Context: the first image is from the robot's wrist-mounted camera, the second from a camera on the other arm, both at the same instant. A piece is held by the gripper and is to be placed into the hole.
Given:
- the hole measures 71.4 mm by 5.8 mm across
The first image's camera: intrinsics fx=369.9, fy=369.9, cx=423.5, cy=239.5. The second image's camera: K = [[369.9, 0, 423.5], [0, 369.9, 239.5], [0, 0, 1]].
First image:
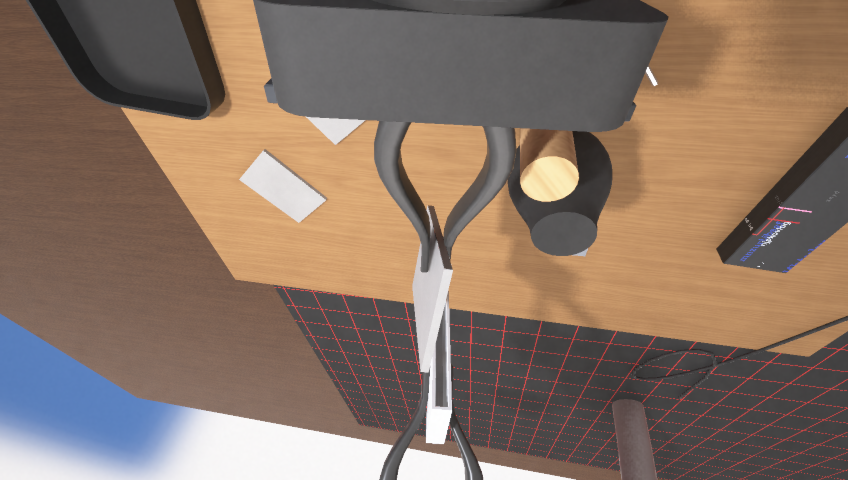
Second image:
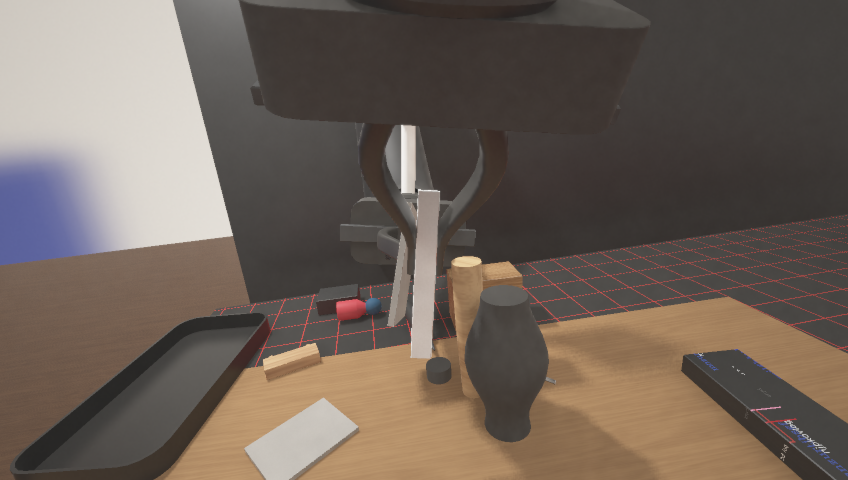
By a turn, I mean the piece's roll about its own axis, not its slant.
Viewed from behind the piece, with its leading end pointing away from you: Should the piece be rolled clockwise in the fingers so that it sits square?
Yes
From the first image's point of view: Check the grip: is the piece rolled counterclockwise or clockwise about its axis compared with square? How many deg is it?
6 degrees counterclockwise
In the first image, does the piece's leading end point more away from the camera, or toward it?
Away
